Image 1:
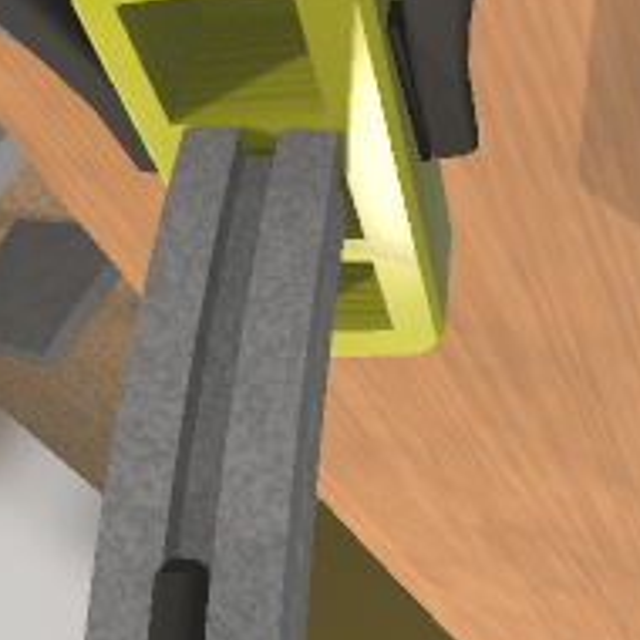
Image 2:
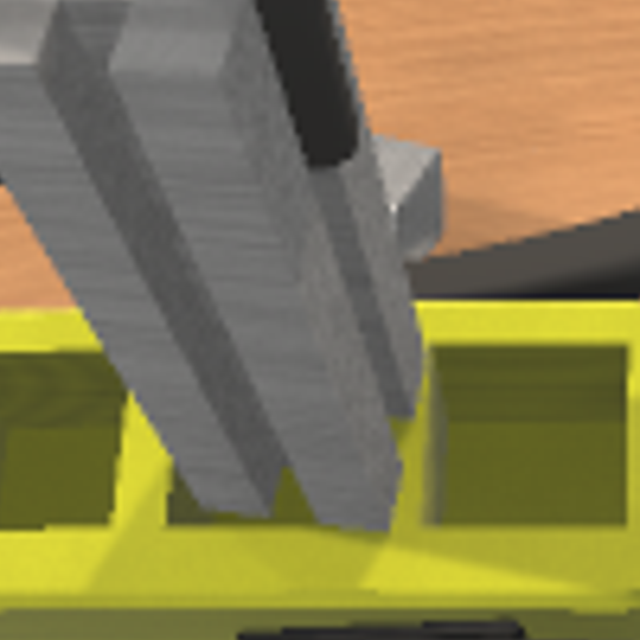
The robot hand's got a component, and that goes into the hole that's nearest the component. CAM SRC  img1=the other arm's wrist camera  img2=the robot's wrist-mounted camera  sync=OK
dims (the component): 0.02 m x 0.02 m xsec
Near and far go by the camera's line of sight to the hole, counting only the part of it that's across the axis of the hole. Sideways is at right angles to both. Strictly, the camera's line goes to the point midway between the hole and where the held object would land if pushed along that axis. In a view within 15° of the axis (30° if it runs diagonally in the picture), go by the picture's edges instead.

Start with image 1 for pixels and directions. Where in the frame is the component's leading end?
(268, 177)
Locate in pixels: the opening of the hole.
(278, 197)
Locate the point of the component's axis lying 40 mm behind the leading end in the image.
(222, 458)
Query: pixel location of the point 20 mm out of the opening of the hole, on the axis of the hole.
(254, 322)
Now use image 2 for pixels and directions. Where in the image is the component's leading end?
(315, 431)
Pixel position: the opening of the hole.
(271, 433)
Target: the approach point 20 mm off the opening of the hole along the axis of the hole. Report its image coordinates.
(232, 346)
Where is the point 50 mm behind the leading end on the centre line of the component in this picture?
(209, 177)
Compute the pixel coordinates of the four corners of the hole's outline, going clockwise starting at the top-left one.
(184, 346), (376, 343), (363, 526), (164, 528)
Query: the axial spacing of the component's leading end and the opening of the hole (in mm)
0.4 mm
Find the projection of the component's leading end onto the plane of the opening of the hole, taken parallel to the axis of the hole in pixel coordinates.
(315, 432)
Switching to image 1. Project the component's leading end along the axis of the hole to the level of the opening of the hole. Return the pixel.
(269, 175)
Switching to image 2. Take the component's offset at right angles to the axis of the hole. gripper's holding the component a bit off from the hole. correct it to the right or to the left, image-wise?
to the left
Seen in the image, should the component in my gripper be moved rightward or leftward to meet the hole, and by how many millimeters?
Leftward, 4.3 mm
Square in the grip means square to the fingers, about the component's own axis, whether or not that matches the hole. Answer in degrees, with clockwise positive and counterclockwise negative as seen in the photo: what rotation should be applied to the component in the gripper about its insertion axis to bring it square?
-8.3°
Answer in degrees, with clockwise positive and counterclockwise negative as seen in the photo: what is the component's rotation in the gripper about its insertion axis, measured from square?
+8.3°
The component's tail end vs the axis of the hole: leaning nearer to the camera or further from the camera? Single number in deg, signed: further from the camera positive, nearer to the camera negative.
-0.3
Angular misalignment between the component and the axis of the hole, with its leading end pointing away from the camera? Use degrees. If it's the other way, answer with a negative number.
0.3
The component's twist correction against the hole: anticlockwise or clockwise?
The twist correction is anticlockwise.
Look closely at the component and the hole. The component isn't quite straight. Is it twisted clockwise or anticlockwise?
clockwise
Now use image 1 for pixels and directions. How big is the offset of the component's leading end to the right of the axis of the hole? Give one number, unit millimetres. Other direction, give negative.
-1.8
